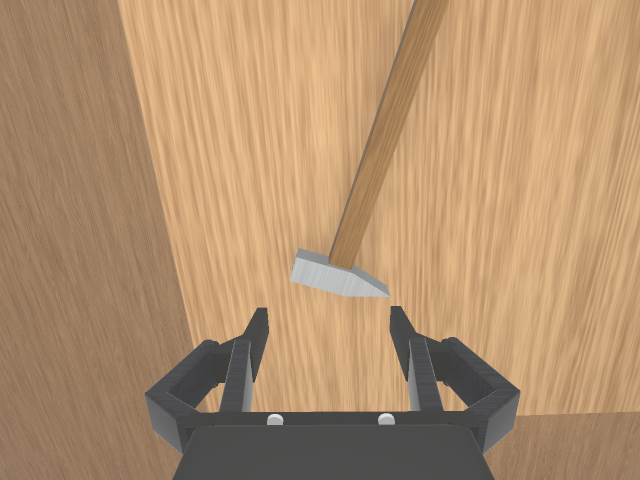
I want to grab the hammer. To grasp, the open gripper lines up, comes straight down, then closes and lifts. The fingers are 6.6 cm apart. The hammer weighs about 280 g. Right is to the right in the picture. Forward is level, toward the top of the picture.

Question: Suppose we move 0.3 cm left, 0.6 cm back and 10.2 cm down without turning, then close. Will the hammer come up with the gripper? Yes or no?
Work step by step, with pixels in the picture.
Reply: Open fingertips: [285, 260] and [363, 258]
Their height above the table: 0.7 cm
Way in: clear.
The fingers overlap it by 1.4 cm from their tips.
Width at the pads: 5.3 cm
Once gripped, the pads press on it about 15° from head-on.
Weight: about 280 g
Center of mass: [338, 259], 1.2 cm horizontally from the middle of where it's gripped
The pads can hold that.
Answer: Yes

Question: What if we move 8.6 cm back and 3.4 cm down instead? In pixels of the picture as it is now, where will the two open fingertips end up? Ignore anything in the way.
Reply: [281, 397] and [373, 396]

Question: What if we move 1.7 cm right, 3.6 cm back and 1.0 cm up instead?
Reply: [299, 386] and [420, 386]

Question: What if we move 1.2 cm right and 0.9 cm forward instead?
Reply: [290, 306] and [414, 304]

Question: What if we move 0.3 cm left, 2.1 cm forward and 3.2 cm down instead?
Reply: [271, 262] and [378, 260]
